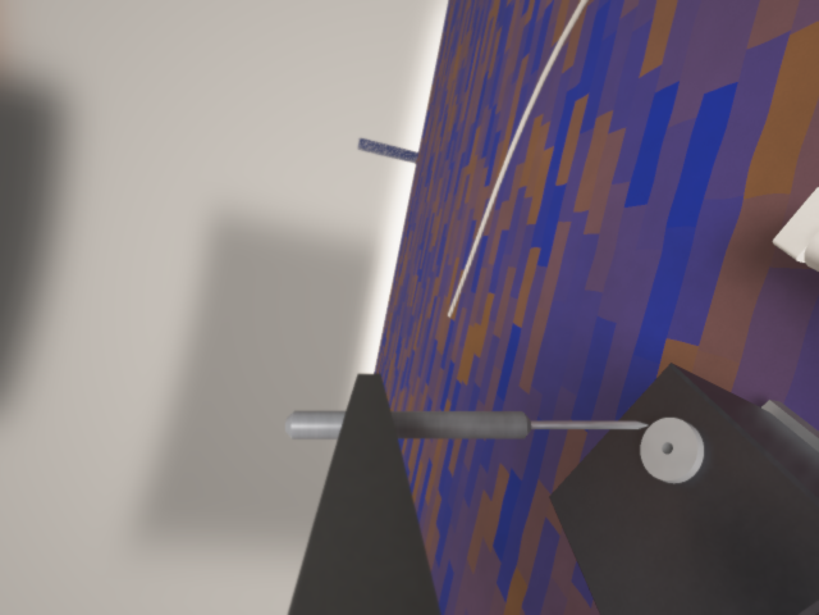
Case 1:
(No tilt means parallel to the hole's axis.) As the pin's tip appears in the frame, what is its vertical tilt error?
Tip tilted up
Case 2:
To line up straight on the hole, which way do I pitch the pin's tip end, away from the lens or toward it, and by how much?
Away from the lens, 11°
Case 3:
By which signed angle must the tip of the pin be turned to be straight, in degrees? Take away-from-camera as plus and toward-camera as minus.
+11°
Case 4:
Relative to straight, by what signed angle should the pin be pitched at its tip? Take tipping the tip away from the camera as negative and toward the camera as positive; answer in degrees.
-11°
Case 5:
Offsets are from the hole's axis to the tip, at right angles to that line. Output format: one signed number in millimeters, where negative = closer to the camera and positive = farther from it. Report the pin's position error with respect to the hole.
4.4
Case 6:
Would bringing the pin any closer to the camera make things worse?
No
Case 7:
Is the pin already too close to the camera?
No
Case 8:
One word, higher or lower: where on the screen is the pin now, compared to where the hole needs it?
higher
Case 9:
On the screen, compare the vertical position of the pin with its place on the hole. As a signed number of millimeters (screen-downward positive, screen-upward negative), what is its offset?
-3.0 mm
